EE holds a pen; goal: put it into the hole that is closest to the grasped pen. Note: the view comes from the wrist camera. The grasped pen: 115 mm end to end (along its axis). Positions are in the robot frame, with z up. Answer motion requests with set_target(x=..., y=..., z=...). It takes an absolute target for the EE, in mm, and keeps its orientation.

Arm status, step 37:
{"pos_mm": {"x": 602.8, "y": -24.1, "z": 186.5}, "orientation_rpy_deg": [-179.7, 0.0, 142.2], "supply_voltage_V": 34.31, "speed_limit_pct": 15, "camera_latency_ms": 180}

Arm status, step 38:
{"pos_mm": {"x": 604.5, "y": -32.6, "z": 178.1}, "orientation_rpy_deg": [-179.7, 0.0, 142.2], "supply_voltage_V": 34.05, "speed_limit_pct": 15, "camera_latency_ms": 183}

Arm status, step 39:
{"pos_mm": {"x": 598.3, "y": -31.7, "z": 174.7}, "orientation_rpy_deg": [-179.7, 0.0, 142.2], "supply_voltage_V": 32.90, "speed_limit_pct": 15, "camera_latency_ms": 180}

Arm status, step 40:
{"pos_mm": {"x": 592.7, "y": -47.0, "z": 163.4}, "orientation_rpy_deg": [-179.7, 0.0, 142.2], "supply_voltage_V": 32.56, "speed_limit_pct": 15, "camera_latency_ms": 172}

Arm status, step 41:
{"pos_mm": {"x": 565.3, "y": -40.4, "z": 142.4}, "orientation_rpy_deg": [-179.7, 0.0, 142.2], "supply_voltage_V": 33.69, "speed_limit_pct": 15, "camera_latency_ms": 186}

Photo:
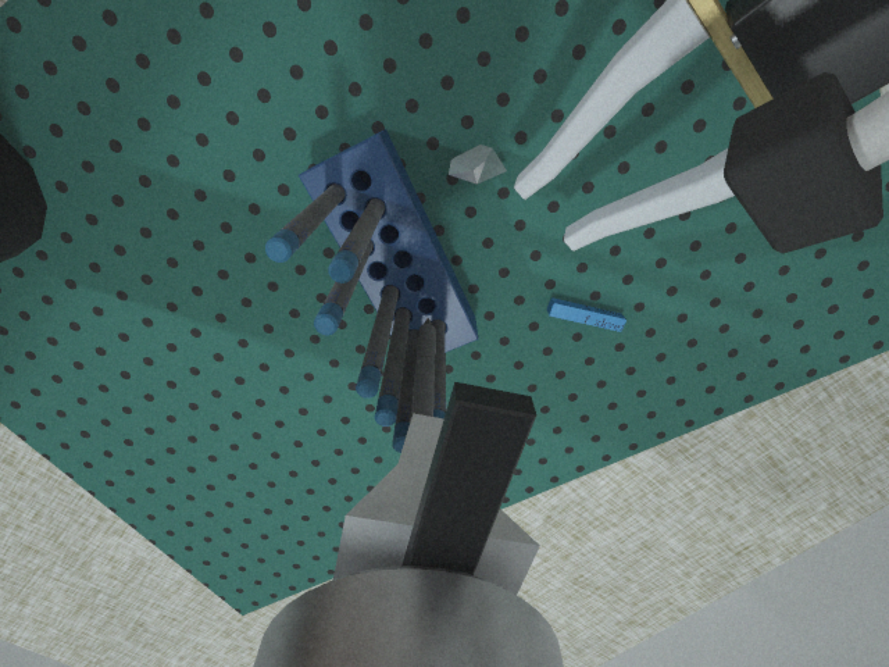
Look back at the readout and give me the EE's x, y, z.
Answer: {"x": 565.3, "y": -40.4, "z": 142.4}
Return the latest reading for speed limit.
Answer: 15%
